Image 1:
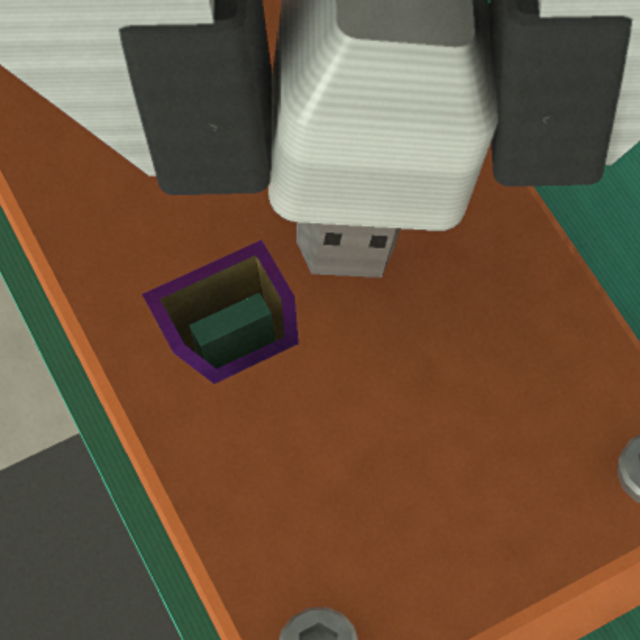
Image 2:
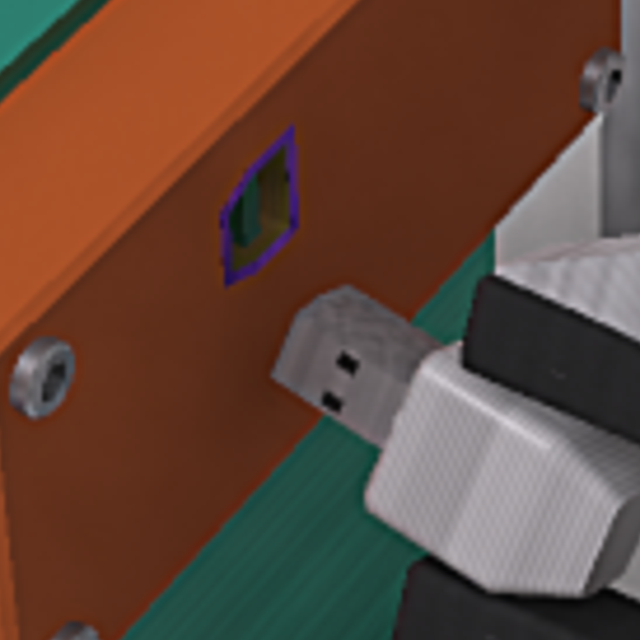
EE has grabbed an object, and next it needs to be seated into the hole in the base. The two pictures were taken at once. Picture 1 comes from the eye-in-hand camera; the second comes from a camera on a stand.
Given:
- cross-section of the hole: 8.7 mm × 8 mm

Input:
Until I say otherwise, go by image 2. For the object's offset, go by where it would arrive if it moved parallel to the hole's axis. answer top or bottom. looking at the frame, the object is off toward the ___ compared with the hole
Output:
bottom

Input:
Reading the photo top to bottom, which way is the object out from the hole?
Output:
Toward the bottom

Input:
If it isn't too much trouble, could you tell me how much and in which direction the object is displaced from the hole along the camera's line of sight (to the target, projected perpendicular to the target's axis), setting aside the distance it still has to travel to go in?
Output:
7.9 mm away from the camera

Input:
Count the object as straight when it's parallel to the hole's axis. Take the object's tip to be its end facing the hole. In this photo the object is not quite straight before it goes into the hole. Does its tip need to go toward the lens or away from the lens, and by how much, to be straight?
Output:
Away from the lens, 4°

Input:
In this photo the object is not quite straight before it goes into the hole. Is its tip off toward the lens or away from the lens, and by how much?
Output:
Toward the lens, 4°

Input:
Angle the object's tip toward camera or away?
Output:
away

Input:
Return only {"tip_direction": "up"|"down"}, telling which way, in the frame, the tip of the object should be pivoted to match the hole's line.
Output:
{"tip_direction": "down"}

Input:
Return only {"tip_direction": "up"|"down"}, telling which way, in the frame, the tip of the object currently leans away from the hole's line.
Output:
{"tip_direction": "up"}

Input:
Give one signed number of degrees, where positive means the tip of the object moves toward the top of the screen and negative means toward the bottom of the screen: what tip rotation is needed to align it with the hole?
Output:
-8

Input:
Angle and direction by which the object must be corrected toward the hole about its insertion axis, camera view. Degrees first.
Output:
27° counterclockwise

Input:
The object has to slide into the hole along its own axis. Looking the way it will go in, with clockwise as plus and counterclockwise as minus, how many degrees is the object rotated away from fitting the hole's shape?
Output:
+27°
